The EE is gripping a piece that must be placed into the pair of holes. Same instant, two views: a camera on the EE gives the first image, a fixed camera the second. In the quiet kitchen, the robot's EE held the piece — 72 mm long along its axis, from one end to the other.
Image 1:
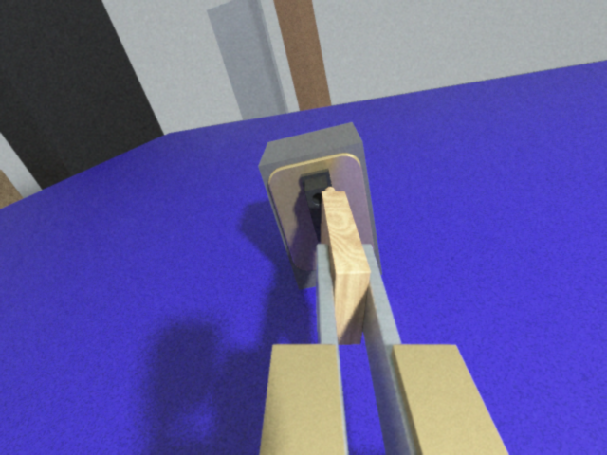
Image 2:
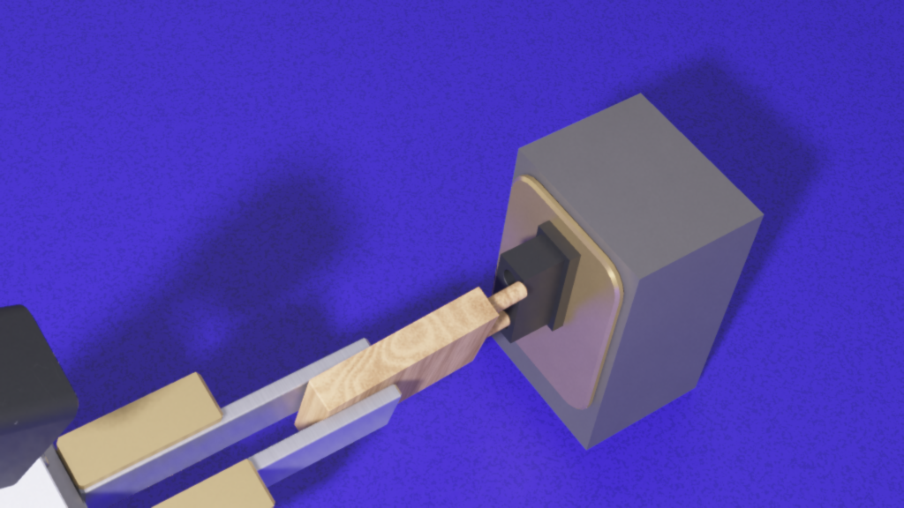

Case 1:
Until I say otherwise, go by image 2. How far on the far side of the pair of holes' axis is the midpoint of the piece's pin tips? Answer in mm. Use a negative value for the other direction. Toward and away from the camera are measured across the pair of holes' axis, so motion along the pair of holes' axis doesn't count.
-5
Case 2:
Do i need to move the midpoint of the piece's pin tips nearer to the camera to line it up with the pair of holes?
no
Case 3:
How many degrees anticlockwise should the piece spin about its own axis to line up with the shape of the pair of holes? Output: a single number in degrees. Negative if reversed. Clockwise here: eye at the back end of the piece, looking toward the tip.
13
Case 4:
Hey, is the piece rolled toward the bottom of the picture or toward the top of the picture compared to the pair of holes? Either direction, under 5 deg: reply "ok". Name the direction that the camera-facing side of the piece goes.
down
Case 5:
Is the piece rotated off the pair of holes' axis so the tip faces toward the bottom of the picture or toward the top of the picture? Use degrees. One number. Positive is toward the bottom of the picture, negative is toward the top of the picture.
-2
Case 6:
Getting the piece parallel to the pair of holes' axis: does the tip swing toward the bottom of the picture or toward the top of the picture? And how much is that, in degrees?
down, 2 deg
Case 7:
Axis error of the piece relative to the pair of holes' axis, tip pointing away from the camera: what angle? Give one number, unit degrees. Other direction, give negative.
0
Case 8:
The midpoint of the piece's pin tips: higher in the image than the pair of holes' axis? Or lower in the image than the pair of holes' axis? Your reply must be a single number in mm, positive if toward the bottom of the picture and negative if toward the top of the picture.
2
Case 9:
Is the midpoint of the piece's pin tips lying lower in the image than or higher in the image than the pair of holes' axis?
lower
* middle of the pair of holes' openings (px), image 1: (322, 215)
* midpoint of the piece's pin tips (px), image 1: (329, 208)
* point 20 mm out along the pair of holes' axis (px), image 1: (324, 235)
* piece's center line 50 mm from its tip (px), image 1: (341, 268)
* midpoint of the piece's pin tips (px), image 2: (514, 303)
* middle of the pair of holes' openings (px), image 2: (505, 299)
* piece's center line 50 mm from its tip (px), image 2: (376, 380)
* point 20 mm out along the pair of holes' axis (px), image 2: (451, 327)
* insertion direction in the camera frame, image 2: [0.82, -0.39, 0.42]
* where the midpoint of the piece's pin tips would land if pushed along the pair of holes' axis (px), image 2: (515, 302)
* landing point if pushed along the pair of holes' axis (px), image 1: (329, 208)
